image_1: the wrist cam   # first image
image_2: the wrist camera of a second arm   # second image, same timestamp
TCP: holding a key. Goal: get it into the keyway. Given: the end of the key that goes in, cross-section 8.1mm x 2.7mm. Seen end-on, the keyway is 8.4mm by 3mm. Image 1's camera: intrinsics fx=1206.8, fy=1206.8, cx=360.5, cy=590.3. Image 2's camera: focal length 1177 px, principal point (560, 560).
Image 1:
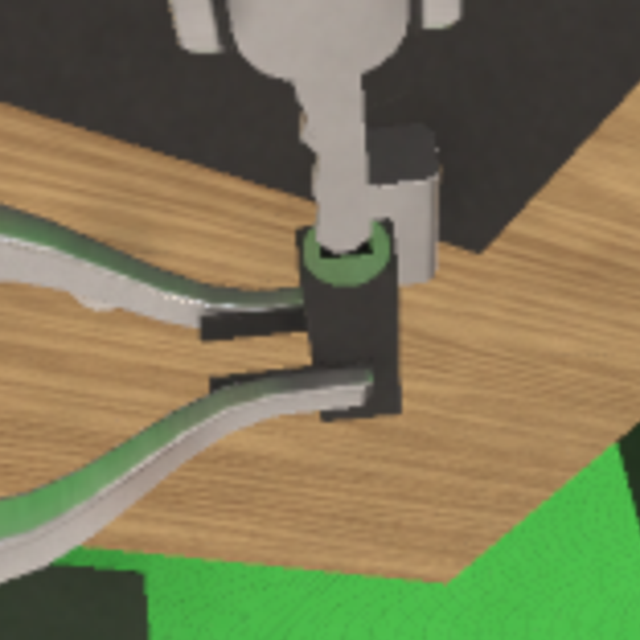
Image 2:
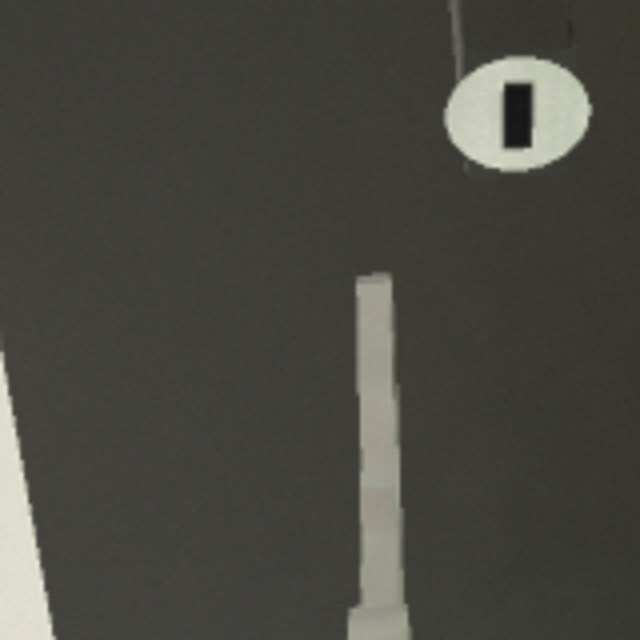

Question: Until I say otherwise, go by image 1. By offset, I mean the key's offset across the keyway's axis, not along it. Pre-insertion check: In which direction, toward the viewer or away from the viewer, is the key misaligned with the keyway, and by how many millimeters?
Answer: Toward the viewer, 14.4 mm
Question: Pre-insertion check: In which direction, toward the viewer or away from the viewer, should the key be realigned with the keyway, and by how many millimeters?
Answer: Away from the viewer, 14.4 mm
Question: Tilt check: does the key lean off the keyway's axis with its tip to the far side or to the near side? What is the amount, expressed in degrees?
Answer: 1 deg to the far side
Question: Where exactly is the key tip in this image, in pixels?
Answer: (342, 243)
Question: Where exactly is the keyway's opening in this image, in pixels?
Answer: (346, 249)
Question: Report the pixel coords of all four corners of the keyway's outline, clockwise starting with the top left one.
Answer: (319, 244), (371, 238), (373, 254), (321, 259)
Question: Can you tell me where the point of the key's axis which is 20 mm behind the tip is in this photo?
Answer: (332, 144)
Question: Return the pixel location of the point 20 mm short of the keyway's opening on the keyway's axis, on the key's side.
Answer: (338, 162)
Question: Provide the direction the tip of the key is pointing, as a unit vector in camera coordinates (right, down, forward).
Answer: [0.05, 0.35, 0.94]
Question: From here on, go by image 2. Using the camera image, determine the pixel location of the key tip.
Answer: (375, 283)
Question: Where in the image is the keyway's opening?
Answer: (518, 116)
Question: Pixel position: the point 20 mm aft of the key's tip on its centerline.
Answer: (380, 478)
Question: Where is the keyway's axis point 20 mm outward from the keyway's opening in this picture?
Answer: (537, 278)
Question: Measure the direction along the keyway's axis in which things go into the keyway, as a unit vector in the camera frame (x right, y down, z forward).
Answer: [-0.10, -0.89, 0.44]
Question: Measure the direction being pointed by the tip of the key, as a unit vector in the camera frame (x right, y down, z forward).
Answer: [-0.09, -0.89, 0.44]
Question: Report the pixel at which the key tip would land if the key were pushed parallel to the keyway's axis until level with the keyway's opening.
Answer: (368, 116)
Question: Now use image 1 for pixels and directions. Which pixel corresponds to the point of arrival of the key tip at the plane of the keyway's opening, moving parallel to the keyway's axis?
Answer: (350, 325)
